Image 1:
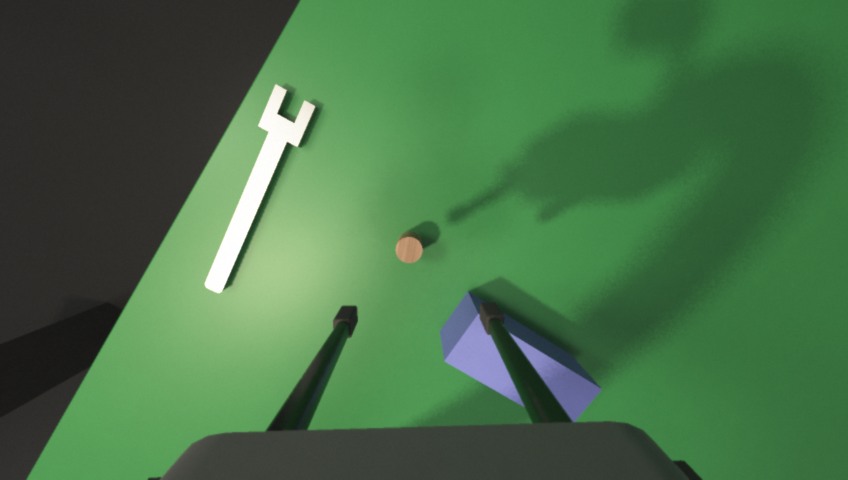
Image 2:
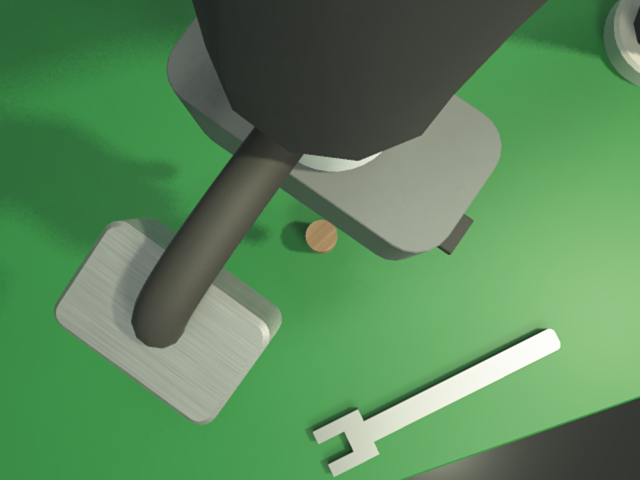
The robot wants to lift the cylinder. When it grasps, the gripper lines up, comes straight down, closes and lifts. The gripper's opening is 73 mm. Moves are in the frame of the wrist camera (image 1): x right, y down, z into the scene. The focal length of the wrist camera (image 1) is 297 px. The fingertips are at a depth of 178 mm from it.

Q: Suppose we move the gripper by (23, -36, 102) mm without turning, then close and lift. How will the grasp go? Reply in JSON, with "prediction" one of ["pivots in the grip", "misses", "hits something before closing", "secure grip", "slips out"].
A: {"prediction": "hits something before closing"}
